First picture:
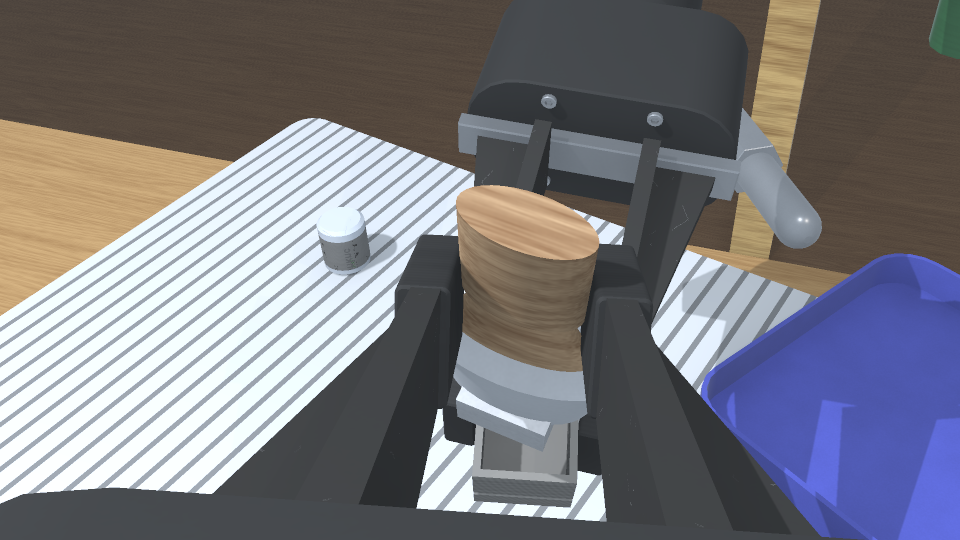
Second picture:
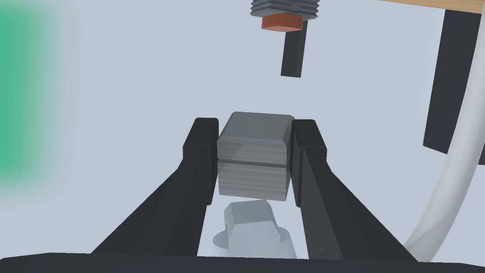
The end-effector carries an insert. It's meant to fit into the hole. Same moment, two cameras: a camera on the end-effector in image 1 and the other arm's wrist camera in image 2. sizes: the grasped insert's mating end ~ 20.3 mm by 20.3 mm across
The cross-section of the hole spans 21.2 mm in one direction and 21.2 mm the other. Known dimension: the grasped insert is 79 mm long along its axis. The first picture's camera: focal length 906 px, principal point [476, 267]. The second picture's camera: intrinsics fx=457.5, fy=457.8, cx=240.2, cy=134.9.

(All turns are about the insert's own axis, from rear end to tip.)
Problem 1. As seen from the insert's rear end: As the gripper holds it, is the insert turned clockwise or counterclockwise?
clockwise
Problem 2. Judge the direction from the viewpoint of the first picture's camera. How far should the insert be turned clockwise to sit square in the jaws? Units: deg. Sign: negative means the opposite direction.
-19
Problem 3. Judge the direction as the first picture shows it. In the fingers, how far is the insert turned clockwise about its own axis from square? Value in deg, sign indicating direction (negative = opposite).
19
